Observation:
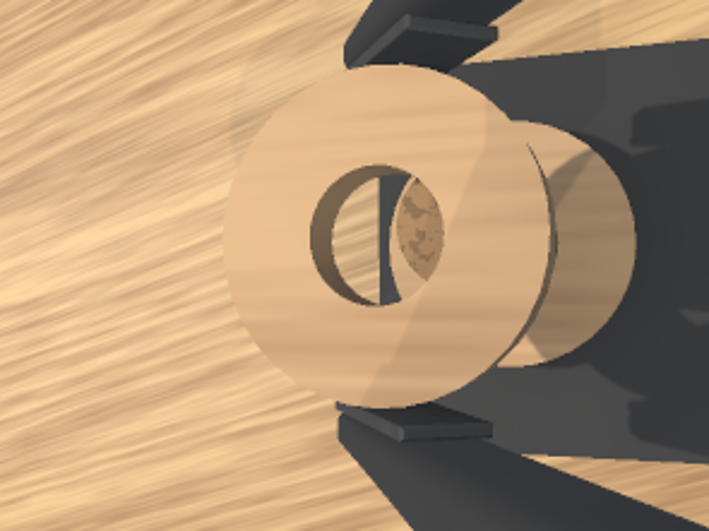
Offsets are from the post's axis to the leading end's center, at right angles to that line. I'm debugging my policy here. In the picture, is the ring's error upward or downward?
Downward

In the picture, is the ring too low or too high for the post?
It's too low in the picture.

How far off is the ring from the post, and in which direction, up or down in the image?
6 mm down

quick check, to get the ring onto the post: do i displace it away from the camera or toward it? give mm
toward the camera, 11 mm

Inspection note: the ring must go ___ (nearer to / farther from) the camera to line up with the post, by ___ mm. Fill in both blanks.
Nearer to, 11 mm

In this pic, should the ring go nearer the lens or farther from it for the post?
Nearer
